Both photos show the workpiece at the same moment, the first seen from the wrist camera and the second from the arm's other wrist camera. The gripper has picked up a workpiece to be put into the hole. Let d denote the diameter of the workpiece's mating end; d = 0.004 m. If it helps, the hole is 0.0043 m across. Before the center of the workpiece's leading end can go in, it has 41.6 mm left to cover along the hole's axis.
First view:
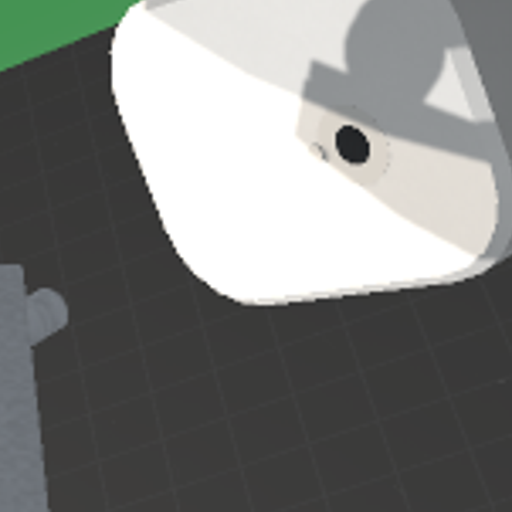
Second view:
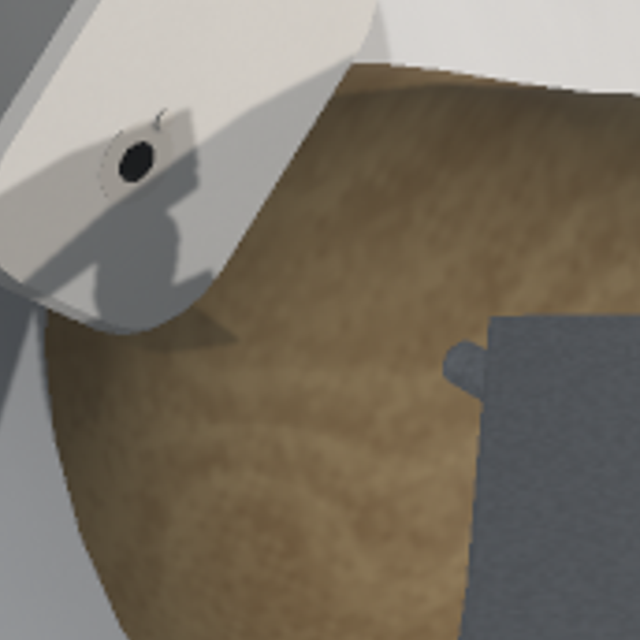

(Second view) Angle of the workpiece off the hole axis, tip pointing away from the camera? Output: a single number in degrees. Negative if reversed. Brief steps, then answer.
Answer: If it were straight, the workpiece would be seen about 58° from end-on
It's seen about 56° from end-on
Its rear end leans 58 - 56 = 2° nearer to the camera, so its tip points further from the camera
So: +2
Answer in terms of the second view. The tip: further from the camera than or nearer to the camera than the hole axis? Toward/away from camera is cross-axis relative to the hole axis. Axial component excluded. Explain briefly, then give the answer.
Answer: The second view: tip at (454, 358), hole at (136, 162)
The first view: tip at (56, 304), hole at (352, 145)
Let g be the gap along the axis, d the offset away from the second view's camera, and s the offset downward in the second view
s ≈ -0.6 mm
In the second view it looks 31.3 mm out along the axis: 0.74 g + 0.67 d = 31.3
In the first view it looks -0.8 mm across the axis (down is positive): -0.97 d + 0.25 s = -0.8
Solving: g = 41.7 mm, d = 0.7 mm
So: further
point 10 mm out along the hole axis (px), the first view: (288, 181)
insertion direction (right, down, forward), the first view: [0.76, -0.41, 0.50]
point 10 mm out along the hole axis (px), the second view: (205, 206)
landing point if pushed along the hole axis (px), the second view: (143, 159)
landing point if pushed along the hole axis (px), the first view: (346, 140)
